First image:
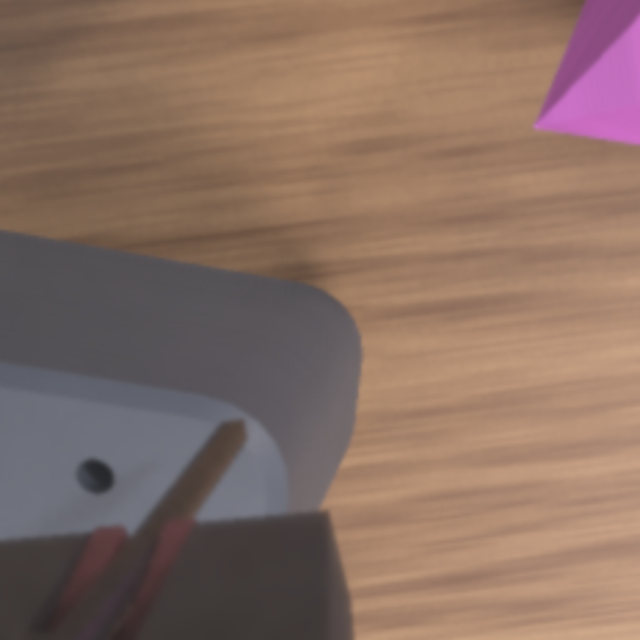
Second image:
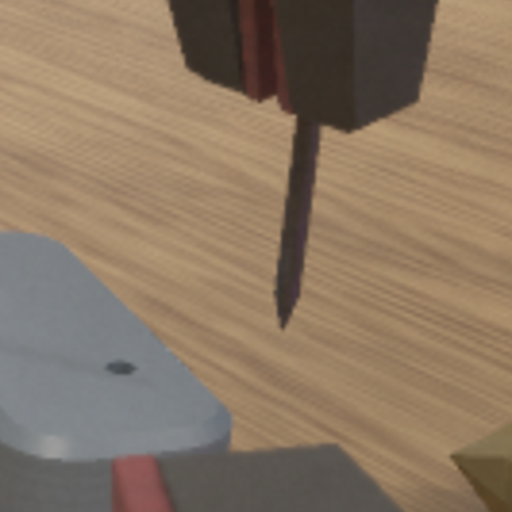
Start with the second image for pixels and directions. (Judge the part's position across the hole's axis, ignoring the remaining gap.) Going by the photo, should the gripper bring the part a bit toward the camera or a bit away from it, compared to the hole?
A bit away from the camera, 6.2 mm.

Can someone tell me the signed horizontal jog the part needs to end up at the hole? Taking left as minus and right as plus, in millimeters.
-12.5 mm
